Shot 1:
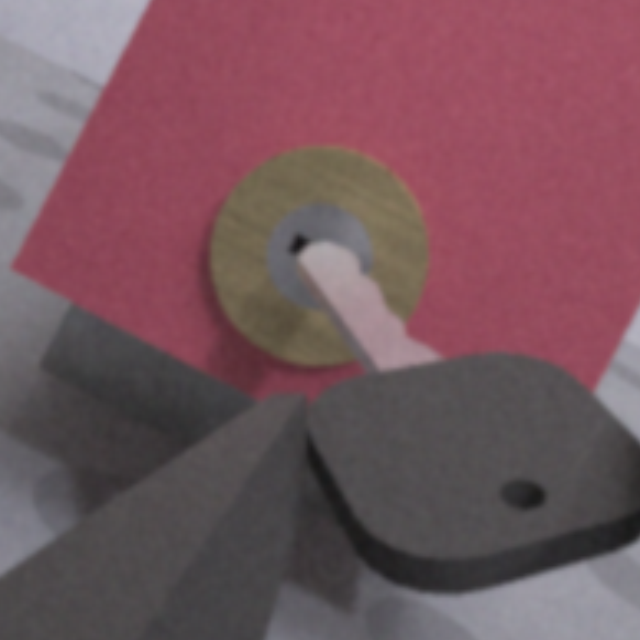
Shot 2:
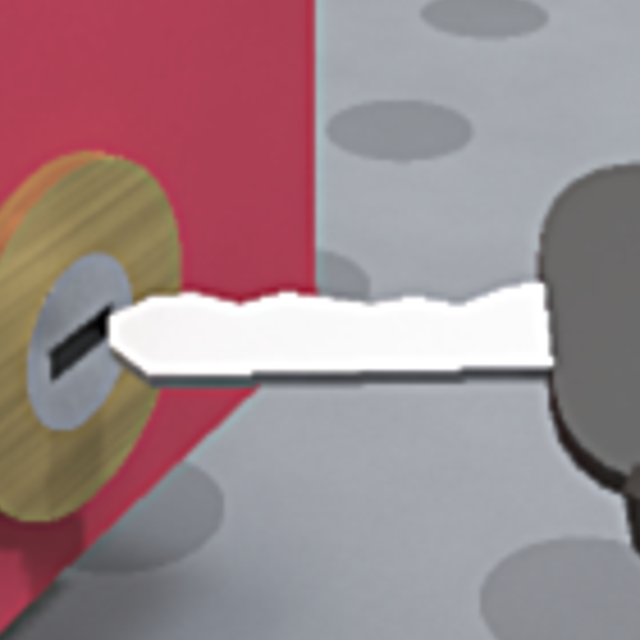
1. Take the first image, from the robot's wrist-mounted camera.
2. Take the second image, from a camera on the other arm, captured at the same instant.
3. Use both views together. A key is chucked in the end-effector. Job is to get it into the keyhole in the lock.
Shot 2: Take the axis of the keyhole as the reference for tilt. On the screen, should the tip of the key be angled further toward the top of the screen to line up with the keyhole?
Yes
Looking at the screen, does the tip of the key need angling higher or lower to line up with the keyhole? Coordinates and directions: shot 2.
Higher
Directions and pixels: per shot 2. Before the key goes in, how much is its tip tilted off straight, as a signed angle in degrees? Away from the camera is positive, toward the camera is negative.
-24°
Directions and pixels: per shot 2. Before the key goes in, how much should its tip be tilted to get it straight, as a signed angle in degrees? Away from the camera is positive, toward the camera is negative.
+24°
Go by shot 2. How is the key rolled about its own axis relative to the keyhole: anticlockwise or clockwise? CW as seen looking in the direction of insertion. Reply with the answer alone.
anticlockwise
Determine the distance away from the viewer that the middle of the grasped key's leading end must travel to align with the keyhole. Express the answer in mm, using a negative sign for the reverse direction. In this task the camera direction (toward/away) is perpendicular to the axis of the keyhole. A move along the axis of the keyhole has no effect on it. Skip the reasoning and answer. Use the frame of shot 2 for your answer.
+1.0
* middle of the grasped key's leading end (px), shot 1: (319, 251)
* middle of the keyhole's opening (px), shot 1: (319, 256)
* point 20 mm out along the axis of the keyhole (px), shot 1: (293, 296)
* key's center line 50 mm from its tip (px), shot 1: (503, 488)
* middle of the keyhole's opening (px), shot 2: (81, 342)
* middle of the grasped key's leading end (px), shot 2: (111, 338)
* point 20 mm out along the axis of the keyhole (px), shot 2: (320, 413)
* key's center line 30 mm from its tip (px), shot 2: (527, 329)
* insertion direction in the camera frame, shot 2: [-0.89, -0.24, 0.40]
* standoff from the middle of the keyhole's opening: 3.0 mm
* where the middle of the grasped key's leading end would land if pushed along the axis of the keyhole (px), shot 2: (78, 328)
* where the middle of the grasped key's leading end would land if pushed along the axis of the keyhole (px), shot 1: (322, 246)
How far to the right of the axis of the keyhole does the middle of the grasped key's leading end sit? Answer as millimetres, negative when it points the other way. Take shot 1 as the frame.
+0.4
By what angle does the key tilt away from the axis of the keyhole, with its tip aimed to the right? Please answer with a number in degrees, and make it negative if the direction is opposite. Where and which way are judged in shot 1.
-26
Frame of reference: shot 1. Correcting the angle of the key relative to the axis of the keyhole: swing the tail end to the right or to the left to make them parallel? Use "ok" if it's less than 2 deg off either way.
left
